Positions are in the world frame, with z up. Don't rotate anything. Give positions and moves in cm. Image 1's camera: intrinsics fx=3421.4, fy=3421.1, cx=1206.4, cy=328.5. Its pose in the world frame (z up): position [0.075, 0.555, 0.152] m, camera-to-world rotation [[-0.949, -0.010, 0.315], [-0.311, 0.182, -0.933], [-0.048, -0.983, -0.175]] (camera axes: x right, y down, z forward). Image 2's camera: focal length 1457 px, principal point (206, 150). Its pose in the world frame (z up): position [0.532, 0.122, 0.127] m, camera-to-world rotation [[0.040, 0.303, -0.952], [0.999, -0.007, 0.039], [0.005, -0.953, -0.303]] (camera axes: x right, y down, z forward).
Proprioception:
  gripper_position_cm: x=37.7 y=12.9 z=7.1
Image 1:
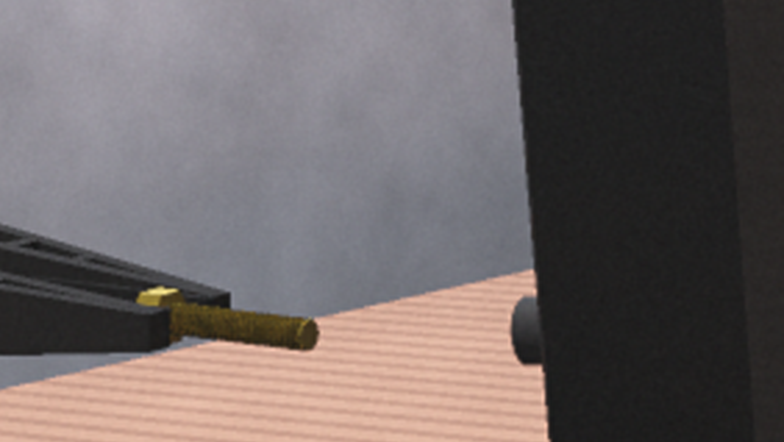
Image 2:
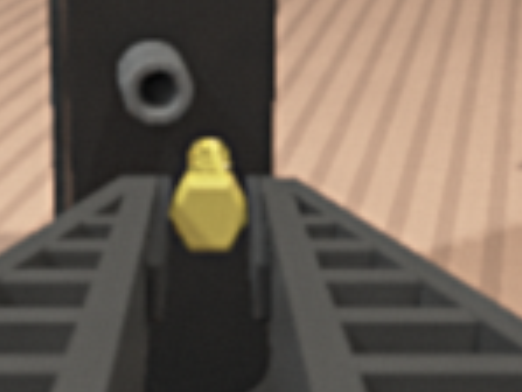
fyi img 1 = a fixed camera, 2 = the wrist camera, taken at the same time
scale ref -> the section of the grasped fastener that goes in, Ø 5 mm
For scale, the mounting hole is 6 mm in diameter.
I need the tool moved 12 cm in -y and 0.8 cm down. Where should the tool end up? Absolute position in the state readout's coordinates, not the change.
x=37.7 y=0.9 z=6.3
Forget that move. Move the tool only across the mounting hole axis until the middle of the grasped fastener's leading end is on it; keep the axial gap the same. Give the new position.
x=37.7 y=12.6 z=7.1
